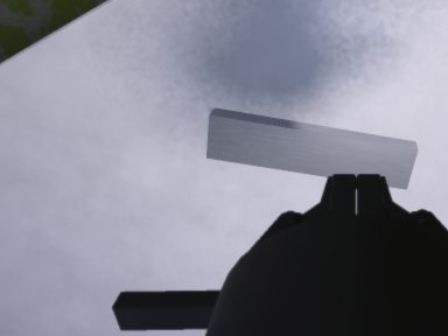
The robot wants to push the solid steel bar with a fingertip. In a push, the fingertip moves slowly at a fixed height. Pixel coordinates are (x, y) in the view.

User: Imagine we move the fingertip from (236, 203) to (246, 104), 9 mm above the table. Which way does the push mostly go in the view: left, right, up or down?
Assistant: up

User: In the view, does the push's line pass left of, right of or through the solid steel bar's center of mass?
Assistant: Left of it

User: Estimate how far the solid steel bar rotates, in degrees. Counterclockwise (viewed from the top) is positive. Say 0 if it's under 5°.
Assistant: -34
